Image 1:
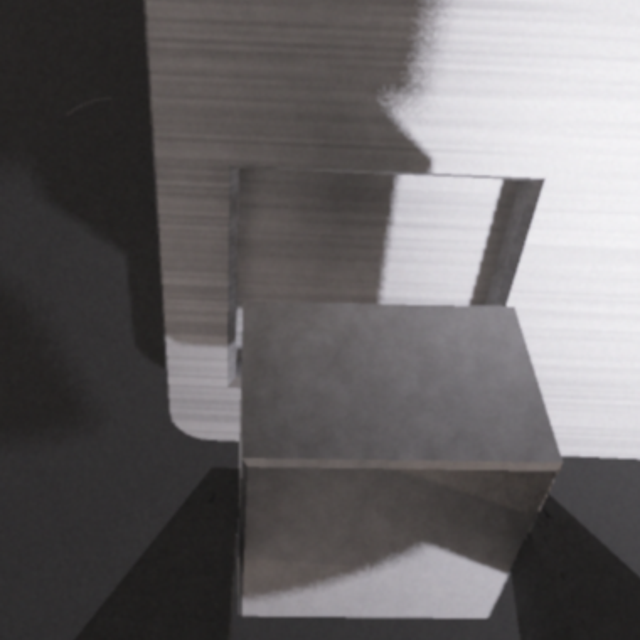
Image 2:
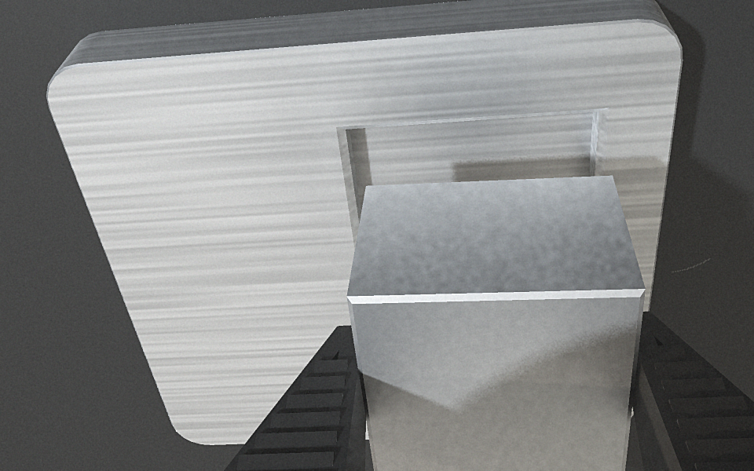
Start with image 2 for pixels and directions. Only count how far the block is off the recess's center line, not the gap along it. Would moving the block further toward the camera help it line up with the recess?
No
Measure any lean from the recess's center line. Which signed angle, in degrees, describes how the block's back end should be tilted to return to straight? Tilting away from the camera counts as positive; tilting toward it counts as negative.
+2°
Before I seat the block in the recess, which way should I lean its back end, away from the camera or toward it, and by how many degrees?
Away from the camera, by 2 degrees.
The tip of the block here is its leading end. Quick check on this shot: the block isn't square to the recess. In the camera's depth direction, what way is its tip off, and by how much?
Away from the camera, 2°
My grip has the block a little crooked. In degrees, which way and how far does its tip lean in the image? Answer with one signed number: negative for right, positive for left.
-2°
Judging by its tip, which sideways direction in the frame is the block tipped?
Right
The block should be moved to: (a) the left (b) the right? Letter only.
a
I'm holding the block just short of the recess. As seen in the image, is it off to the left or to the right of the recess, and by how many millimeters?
To the right, 2 mm
